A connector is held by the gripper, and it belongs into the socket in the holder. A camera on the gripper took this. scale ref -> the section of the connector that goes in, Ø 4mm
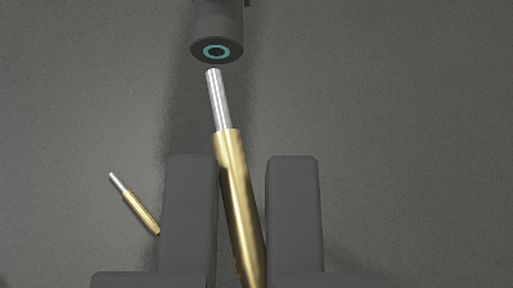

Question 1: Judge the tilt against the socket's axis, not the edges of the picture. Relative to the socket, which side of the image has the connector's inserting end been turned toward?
Left
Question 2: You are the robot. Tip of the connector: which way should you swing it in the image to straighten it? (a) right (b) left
a
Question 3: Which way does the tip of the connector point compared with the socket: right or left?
Left
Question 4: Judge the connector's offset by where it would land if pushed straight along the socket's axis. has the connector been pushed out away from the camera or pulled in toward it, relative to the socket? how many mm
pulled in toward the camera, 2.2 mm
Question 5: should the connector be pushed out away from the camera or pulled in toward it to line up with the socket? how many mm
pushed out away from the camera, 2.2 mm
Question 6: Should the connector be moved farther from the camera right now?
Yes
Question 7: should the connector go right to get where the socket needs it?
yes
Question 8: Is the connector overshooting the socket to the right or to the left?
left
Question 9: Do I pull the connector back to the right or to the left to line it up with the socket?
right
